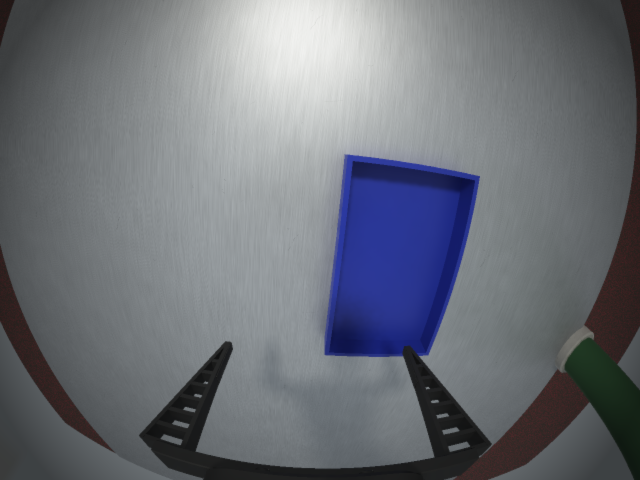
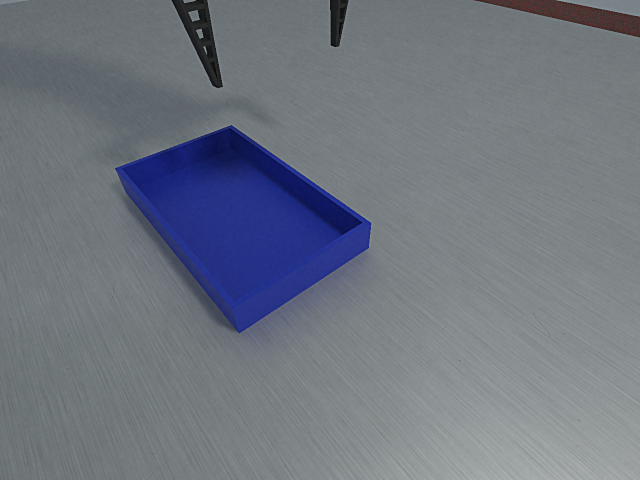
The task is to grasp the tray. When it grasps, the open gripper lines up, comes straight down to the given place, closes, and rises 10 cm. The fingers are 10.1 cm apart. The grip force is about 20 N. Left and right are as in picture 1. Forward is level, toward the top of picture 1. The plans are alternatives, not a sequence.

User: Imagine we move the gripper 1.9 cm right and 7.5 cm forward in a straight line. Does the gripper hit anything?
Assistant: No.

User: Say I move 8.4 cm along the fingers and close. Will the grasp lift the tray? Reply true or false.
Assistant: true

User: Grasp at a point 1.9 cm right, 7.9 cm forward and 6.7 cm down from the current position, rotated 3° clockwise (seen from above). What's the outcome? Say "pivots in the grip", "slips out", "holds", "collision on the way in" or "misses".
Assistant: misses

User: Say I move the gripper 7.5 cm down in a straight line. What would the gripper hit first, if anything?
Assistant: Nothing

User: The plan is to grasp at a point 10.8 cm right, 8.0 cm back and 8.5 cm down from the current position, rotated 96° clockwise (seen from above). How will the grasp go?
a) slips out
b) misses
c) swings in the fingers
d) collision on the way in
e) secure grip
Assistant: d

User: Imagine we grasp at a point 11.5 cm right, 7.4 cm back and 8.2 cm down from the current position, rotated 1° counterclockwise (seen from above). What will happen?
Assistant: A finger hits the tray on the way in.
